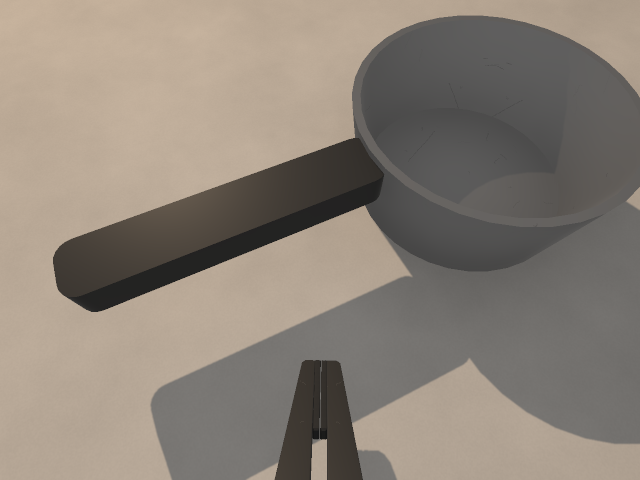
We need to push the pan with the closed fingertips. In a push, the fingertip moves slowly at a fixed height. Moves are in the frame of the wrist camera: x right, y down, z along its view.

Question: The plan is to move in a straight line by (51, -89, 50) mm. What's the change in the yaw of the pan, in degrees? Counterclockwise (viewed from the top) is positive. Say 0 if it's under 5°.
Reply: -16

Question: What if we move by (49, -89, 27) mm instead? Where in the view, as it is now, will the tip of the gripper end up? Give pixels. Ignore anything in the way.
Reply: (440, 126)

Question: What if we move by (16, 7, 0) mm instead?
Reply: (367, 383)

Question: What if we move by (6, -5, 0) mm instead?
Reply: (339, 350)

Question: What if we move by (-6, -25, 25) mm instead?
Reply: (306, 283)

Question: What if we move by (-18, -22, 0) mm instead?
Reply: (269, 300)

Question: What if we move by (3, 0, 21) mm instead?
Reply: (327, 348)
